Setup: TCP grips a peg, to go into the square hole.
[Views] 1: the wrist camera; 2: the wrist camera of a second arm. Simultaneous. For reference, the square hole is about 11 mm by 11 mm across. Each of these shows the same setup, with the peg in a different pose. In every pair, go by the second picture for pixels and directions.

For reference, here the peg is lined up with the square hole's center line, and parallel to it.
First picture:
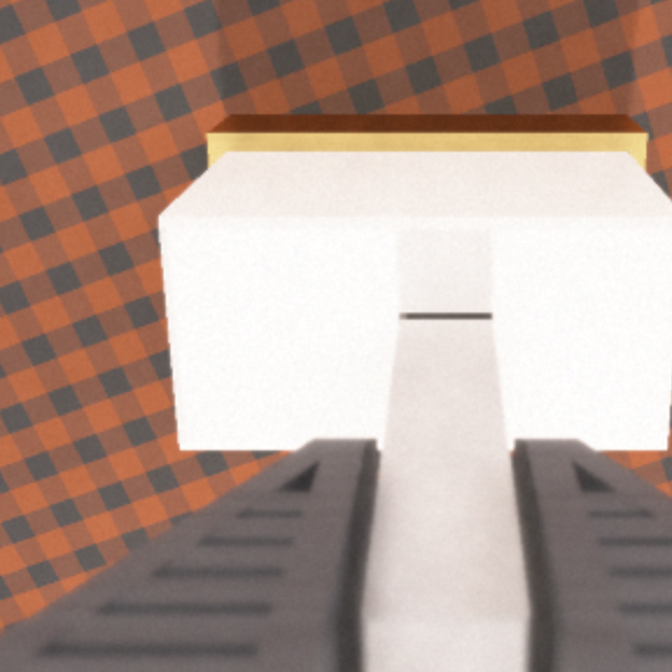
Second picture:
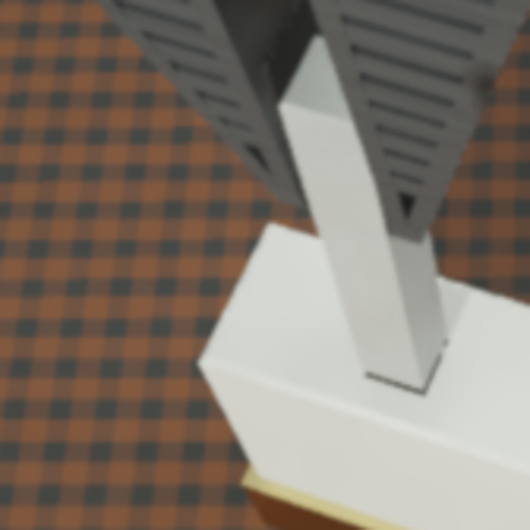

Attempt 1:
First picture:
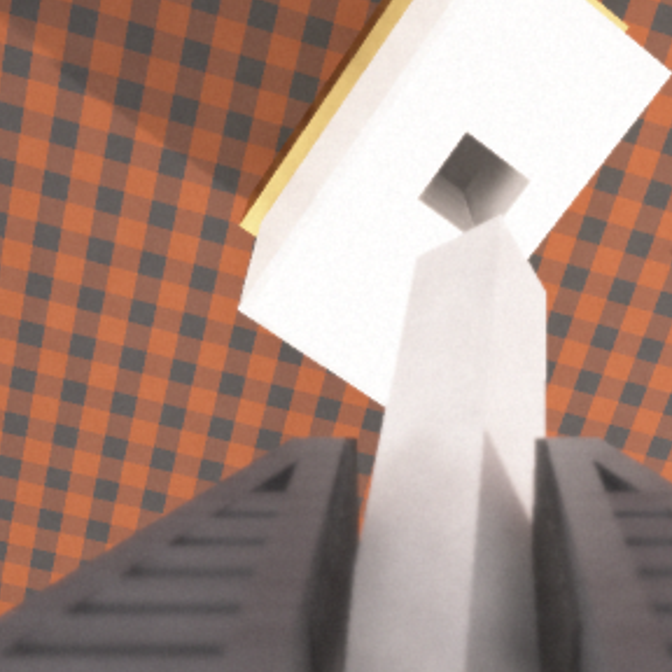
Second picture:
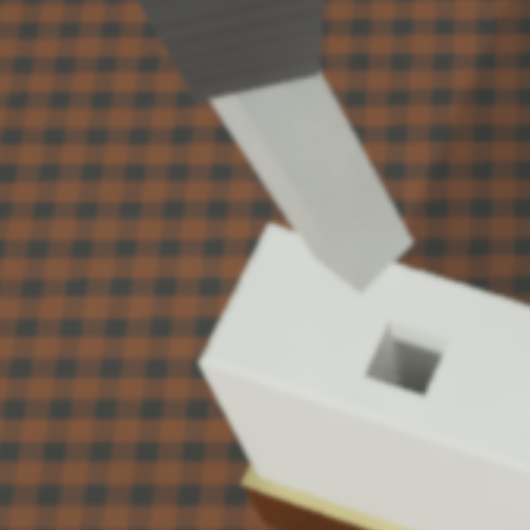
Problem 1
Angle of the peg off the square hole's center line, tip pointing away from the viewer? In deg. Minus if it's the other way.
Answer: -7
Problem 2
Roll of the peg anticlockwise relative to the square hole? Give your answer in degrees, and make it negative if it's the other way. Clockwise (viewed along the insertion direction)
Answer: -23
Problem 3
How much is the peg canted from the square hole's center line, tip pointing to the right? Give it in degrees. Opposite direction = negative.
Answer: 11
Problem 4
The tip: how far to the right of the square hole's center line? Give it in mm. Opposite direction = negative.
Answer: -2.3
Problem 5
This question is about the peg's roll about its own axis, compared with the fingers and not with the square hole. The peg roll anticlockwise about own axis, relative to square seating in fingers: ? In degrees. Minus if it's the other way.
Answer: 30
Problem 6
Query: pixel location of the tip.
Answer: [364, 252]
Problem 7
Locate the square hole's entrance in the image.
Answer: [406, 358]
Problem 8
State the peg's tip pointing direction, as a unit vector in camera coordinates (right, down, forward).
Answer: [0.24, 0.40, 0.88]

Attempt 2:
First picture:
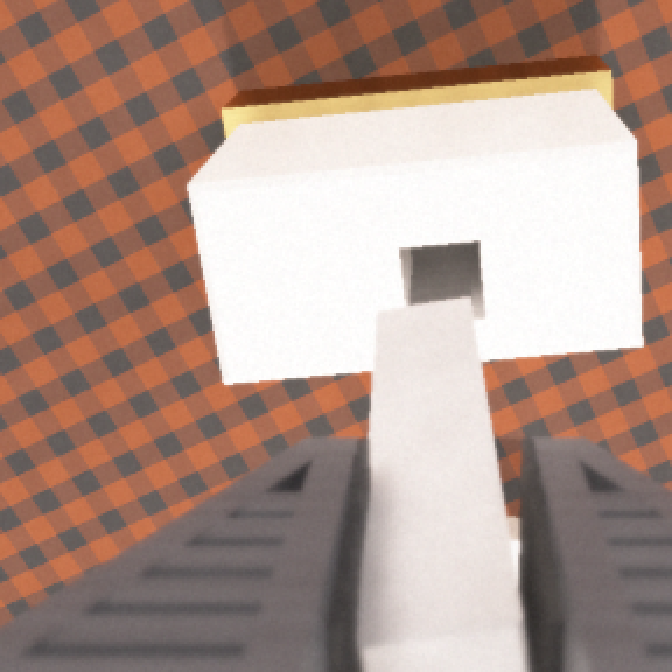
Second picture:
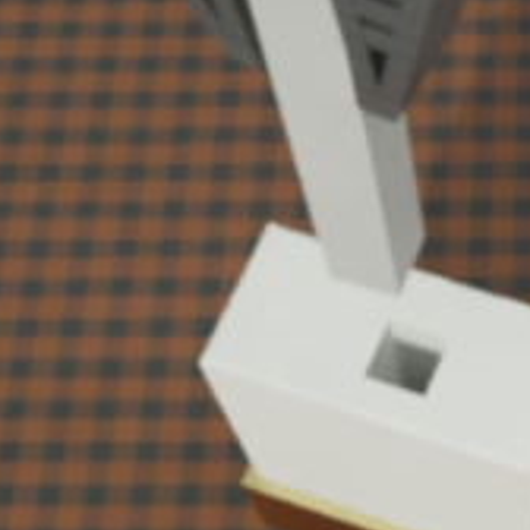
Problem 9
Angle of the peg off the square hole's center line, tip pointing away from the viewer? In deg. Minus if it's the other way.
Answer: 1
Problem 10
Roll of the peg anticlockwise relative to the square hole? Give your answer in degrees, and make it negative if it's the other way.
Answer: 3
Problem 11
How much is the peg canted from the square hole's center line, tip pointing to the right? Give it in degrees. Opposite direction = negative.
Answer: -1
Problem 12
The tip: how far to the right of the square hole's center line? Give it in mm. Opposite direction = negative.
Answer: -0.6
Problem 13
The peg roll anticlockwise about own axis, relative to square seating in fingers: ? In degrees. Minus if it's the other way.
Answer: 8
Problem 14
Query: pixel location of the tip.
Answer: [377, 258]
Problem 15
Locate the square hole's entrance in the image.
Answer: [406, 358]
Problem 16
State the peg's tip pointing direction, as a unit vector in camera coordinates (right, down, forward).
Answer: [0.01, 0.32, 0.95]

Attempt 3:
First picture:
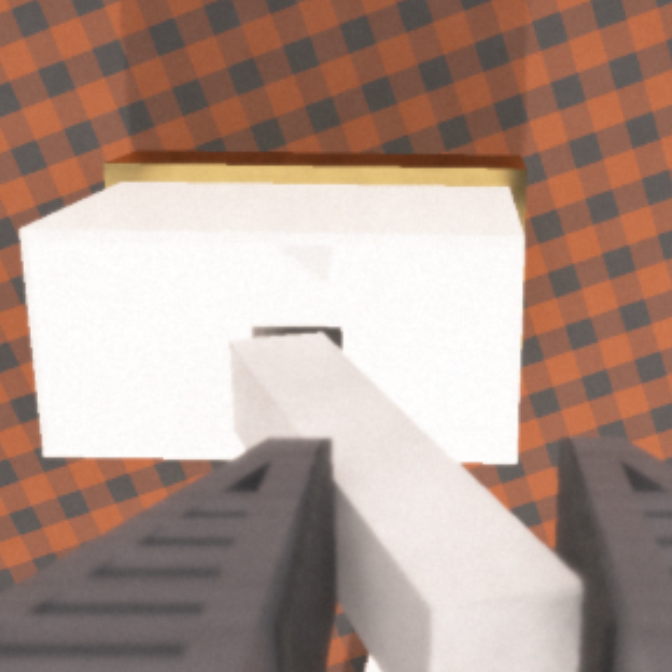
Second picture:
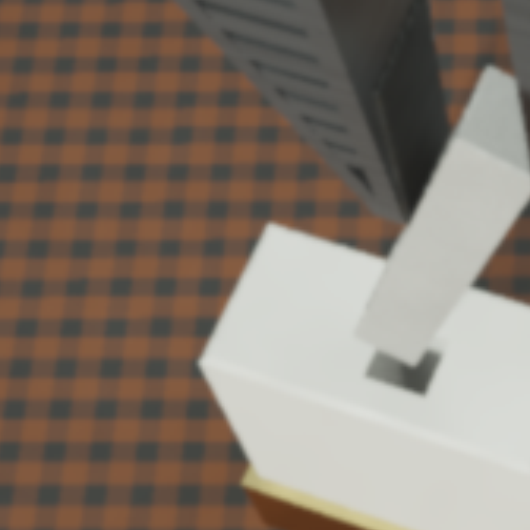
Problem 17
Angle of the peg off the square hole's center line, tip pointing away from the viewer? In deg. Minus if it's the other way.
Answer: 13
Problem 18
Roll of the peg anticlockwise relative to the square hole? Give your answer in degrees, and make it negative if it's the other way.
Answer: 0
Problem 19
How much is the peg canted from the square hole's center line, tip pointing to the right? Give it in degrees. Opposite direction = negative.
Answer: -16
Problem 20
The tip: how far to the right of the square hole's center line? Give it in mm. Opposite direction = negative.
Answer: -0.3
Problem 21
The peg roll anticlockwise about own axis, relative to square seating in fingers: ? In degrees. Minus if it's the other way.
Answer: -1
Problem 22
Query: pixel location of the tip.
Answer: [395, 323]
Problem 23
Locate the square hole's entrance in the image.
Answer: [406, 358]
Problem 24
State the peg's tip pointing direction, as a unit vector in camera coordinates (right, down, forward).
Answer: [-0.29, 0.19, 0.94]

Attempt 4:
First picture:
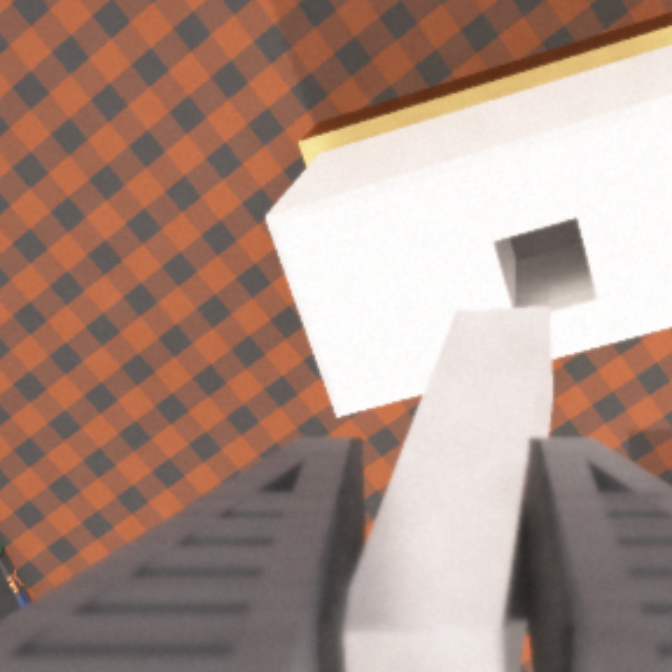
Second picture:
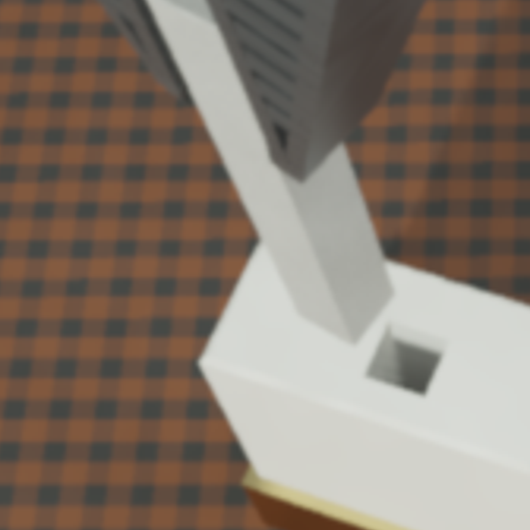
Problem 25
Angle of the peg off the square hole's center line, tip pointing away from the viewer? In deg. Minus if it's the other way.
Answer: -2
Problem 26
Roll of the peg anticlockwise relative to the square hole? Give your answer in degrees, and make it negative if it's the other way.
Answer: -13
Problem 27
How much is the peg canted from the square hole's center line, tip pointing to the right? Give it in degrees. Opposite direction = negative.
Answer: 3
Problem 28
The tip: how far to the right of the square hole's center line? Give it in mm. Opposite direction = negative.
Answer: -6.7
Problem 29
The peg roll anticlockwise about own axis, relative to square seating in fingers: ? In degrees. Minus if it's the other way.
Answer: 4
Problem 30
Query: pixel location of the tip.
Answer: [347, 306]
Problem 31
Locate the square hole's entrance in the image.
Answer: [406, 358]
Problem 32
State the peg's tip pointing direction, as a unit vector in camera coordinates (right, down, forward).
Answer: [0.09, 0.36, 0.93]

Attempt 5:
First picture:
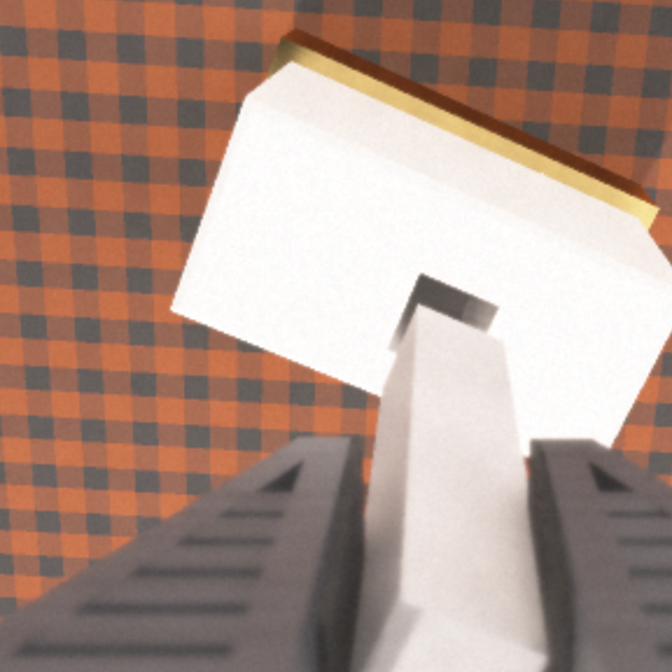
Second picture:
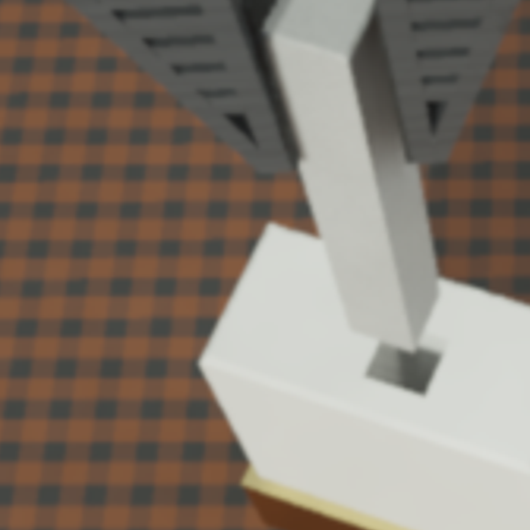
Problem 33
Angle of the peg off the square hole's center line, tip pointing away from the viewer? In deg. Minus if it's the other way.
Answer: 0
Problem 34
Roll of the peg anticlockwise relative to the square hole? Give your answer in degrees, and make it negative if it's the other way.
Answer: 0
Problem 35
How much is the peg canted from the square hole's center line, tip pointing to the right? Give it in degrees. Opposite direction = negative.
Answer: 0
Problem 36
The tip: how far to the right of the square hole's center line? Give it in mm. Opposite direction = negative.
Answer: 0.0
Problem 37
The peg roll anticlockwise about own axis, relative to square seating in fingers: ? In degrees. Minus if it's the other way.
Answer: -24
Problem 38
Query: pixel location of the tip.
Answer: [395, 313]
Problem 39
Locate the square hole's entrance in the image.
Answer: [406, 358]
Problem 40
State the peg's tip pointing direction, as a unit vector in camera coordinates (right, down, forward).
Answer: [0.03, 0.34, 0.94]
